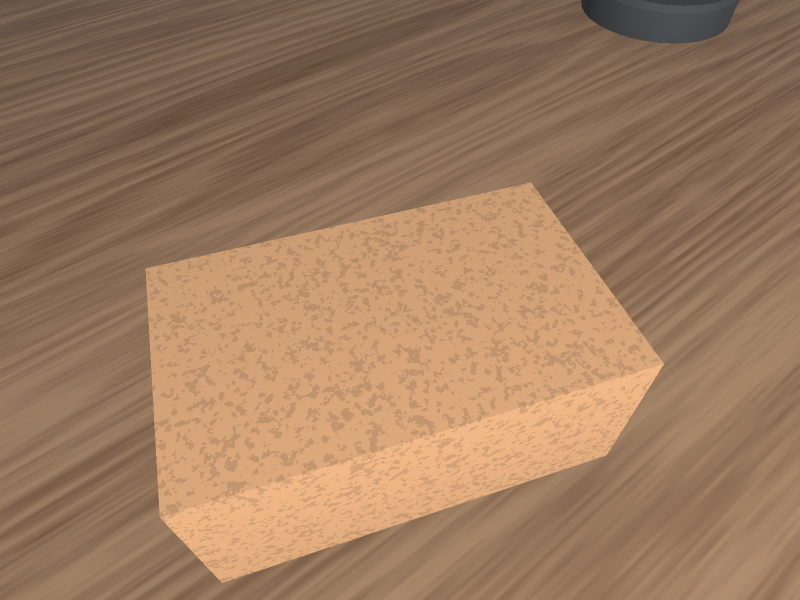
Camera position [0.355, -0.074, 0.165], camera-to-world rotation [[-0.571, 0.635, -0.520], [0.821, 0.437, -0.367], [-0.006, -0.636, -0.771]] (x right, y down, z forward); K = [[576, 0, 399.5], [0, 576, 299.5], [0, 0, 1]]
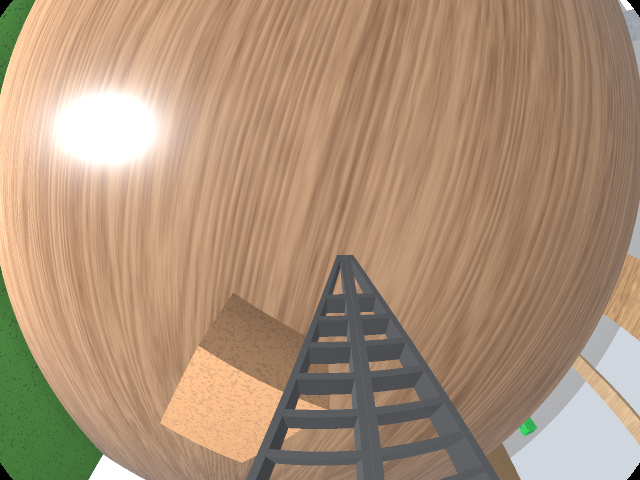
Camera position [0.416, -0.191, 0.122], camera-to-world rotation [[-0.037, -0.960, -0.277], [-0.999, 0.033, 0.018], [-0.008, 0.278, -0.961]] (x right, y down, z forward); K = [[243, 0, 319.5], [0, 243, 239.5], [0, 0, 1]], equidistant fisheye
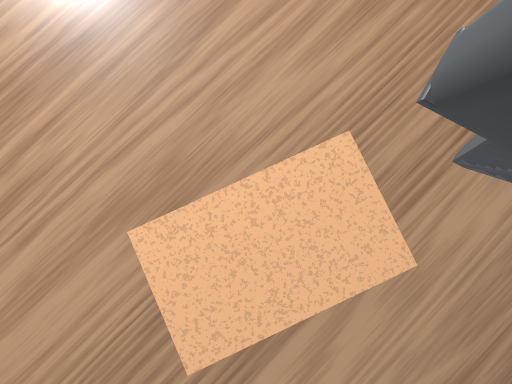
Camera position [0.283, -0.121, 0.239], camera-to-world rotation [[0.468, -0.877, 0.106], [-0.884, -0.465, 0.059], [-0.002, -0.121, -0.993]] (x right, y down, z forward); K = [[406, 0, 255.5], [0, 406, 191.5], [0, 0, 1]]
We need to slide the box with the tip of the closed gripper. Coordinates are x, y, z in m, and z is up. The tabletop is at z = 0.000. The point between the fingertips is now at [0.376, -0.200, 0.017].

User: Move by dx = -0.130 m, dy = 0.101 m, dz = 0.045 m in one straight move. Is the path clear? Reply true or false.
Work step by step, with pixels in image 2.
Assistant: Path of the gripper's tip: [344, 260] to [198, 454]
Height above the table: 0.017 m to 0.062 m
After 0.049 m, a finger hits the box at [263, 382].
Answer: false
